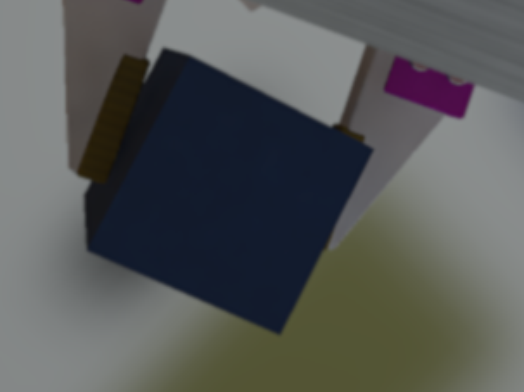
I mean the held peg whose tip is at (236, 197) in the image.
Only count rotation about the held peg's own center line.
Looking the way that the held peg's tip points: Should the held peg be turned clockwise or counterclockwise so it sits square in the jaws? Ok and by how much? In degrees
8° clockwise
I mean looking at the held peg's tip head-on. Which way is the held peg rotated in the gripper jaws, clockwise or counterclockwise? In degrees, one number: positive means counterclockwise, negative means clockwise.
-8
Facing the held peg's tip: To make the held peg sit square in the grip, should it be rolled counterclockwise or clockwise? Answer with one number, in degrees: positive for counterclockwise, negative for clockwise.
8
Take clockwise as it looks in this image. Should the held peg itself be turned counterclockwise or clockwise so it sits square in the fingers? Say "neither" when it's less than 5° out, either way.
Counterclockwise
